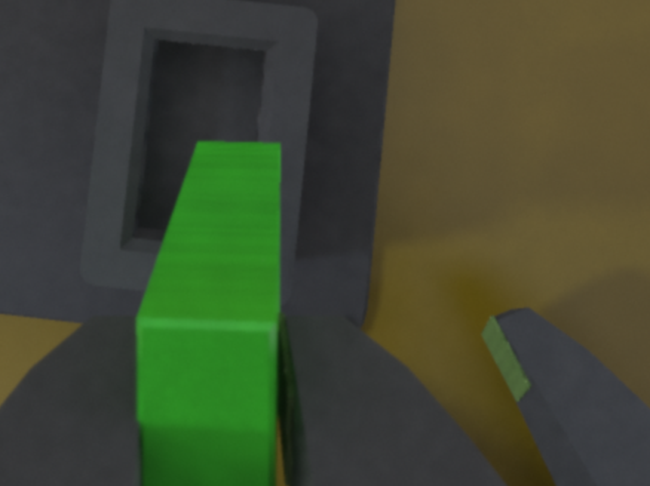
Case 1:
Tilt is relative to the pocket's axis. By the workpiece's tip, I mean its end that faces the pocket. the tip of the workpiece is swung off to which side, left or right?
right
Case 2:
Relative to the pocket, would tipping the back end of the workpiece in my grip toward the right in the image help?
Yes
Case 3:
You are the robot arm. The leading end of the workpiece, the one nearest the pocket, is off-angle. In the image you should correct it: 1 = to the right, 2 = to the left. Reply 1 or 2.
2
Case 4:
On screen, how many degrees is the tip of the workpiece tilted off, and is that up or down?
9.4°, up
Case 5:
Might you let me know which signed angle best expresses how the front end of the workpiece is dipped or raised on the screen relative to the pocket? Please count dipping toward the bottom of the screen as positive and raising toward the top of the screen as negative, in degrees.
-9.4°
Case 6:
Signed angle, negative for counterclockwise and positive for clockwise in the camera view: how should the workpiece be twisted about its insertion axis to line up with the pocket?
5.7°
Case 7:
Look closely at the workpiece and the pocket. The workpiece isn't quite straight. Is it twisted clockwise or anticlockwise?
anticlockwise
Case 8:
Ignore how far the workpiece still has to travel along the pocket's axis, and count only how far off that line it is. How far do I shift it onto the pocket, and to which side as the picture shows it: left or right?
7 mm to the left
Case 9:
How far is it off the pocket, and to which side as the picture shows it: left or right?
7 mm to the right
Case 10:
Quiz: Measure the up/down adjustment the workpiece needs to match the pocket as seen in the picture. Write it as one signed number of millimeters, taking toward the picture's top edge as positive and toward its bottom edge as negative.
+12 mm
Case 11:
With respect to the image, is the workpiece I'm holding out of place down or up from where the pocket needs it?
down
